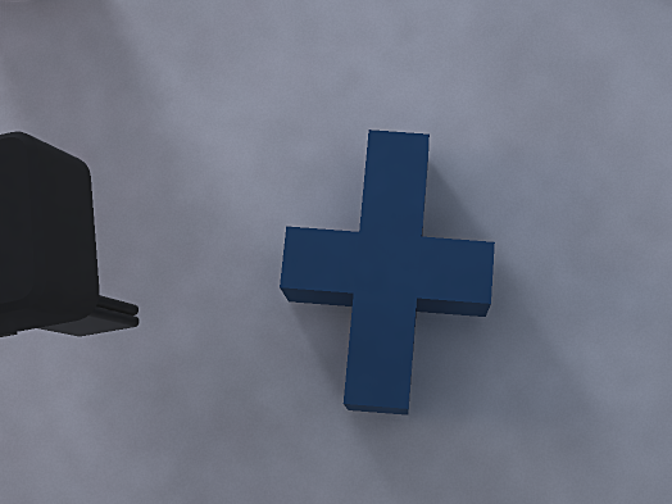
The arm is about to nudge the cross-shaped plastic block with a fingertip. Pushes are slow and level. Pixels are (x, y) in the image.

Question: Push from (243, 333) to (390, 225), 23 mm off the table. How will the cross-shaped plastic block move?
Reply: It slides, and turns clockwise by about 35° (seen from above).

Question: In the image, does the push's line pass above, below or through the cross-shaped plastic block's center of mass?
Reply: Above it

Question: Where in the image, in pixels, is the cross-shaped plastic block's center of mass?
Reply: (388, 272)

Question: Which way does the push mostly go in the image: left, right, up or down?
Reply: right
